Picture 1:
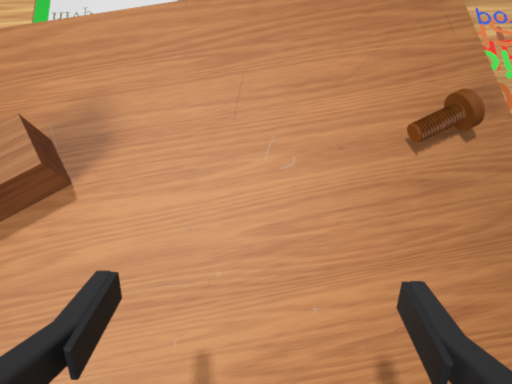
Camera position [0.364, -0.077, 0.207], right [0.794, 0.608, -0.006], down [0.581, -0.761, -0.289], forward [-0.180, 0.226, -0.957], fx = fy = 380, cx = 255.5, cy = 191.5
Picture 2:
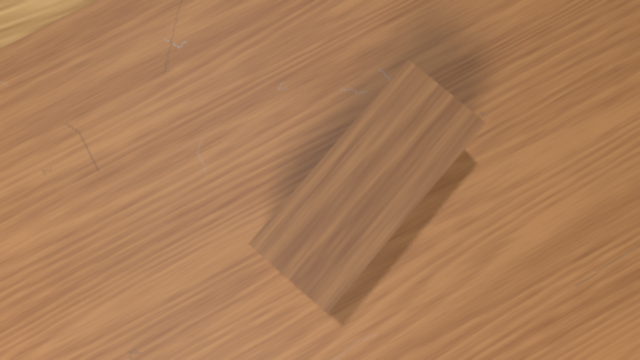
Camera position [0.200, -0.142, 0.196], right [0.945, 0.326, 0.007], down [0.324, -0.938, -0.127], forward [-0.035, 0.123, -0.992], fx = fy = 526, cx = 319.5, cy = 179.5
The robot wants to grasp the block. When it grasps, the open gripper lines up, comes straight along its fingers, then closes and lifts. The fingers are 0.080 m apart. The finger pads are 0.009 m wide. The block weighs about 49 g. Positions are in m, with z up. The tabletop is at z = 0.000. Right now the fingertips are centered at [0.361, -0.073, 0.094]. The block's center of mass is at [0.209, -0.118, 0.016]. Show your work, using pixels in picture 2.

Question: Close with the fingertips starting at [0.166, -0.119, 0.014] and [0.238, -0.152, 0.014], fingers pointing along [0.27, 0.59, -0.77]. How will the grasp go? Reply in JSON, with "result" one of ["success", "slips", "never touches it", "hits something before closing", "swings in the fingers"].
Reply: Open fingertips: [245, 152] and [414, 313]
Their height above the table: 0.014 m
Way in: clear.
The fingers overlap it by 0.028 m from their tips.
Width at the pads: 0.032 m
Once gripped, the pads press on it head-on.
Weight: about 49 g
Center of mass: [364, 188]
The pads can hold that.
Answer: {"result": "success"}
